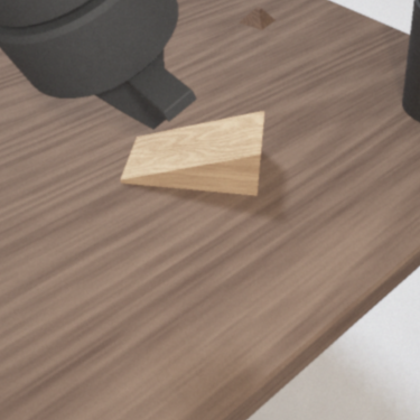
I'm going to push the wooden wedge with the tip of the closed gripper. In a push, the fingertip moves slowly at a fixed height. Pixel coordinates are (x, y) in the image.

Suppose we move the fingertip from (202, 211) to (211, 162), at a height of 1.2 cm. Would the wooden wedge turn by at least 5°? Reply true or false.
false
